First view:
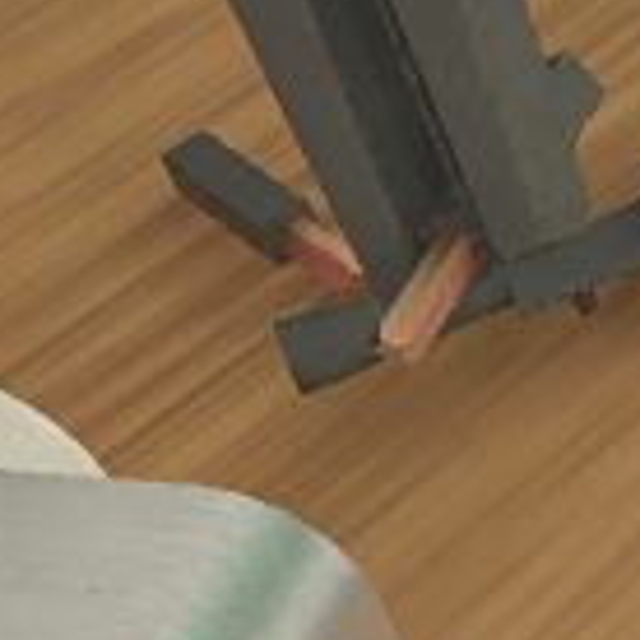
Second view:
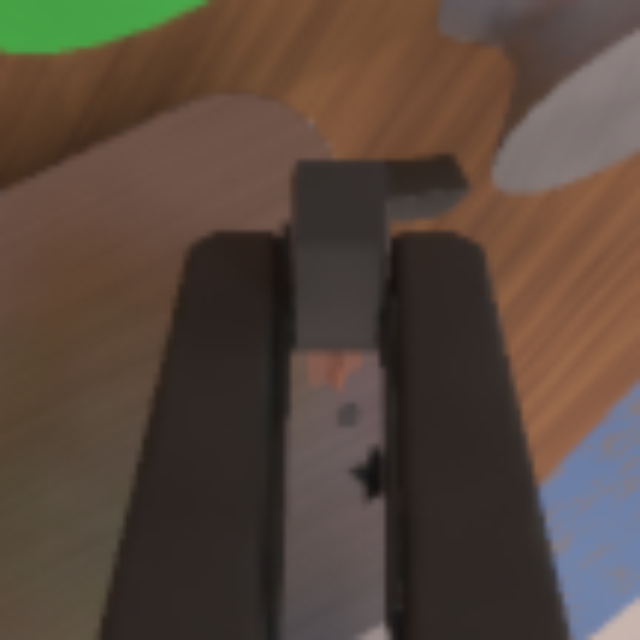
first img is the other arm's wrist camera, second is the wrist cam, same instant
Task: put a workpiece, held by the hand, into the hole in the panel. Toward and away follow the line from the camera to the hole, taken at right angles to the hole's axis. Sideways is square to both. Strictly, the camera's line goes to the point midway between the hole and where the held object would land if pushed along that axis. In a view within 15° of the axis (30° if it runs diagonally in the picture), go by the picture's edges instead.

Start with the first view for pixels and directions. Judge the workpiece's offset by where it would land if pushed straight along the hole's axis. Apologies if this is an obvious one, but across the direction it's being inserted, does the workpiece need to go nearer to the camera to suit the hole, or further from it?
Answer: nearer

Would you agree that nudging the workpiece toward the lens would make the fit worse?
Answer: No

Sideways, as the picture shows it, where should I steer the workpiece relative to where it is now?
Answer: Further right

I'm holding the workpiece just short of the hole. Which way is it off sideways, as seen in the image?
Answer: Left.
